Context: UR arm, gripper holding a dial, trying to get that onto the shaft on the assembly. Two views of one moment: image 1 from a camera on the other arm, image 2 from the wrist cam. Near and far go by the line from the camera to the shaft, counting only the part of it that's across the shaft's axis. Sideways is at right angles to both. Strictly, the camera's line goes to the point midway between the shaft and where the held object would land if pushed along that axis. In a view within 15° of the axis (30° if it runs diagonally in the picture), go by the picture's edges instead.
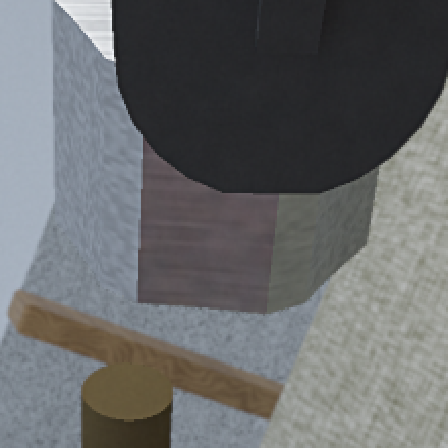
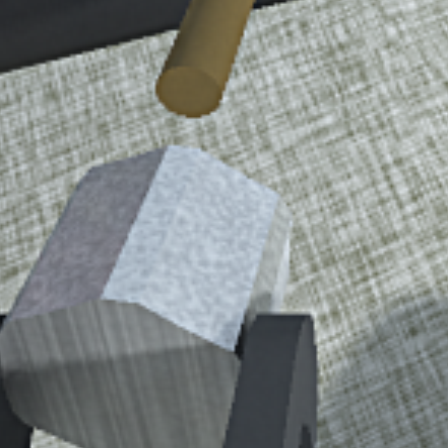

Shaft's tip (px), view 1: (127, 390)
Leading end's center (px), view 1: (210, 224)
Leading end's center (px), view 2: (186, 228)
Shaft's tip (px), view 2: (188, 92)
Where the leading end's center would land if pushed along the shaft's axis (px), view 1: (200, 372)
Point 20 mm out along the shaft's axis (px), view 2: (124, 261)
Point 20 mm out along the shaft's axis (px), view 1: (135, 126)
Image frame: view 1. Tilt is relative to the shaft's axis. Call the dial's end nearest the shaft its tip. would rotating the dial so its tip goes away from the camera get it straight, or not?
no
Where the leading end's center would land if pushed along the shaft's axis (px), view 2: (217, 133)
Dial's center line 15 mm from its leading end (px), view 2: (126, 384)
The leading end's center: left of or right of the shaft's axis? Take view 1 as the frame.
Right
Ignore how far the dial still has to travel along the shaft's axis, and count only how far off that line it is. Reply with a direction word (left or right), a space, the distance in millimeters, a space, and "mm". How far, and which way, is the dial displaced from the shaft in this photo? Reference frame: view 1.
right 4.9 mm
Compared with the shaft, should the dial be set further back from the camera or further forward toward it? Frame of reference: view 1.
Further forward
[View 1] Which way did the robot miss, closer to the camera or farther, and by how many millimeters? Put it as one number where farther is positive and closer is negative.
+2.5 mm
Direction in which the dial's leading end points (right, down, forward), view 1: [-0.03, 0.75, 0.66]
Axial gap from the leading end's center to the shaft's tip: 12.0 mm
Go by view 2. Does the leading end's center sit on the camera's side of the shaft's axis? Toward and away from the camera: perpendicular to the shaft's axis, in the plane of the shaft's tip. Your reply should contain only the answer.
No
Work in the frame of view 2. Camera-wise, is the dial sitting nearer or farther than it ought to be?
farther
